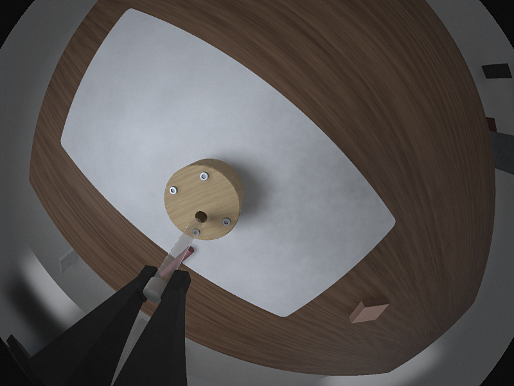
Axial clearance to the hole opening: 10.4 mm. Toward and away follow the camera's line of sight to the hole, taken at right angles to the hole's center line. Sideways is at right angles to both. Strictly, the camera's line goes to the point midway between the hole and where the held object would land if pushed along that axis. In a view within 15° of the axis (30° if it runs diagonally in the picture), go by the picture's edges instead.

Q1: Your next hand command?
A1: It's lined up and straight, so push it straight in.
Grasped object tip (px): (196, 222)
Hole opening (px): (201, 217)
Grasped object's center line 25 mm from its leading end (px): (185, 240)
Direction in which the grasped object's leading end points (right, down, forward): [0.00, -0.31, 0.95]
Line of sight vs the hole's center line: 31°
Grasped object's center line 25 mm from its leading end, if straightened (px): (185, 240)
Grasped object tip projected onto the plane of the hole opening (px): (200, 216)
